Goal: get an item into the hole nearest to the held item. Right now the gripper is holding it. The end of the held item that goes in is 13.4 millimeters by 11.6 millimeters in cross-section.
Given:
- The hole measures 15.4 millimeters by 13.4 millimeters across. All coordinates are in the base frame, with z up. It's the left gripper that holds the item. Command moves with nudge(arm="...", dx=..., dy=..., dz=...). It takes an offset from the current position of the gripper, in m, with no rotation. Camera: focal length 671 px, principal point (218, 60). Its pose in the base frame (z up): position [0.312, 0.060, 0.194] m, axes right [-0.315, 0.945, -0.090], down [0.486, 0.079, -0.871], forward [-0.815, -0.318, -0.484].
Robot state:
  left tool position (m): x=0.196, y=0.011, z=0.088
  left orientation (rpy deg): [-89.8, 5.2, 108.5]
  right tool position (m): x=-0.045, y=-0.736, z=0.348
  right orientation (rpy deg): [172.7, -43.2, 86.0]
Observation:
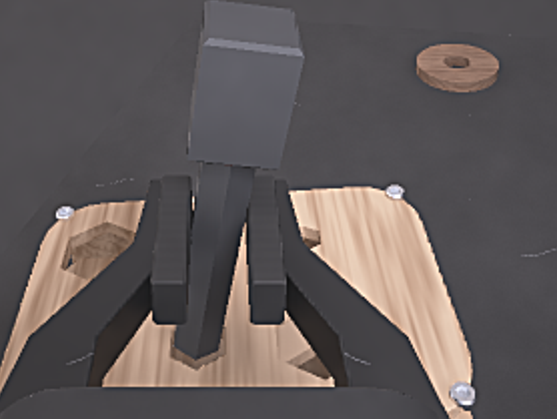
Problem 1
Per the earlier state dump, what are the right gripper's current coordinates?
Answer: x=-0.045, y=-0.736, z=0.348
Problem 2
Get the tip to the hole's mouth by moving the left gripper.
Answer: nudge(arm="left", dx=-0.001, dy=0.000, dz=-0.003)
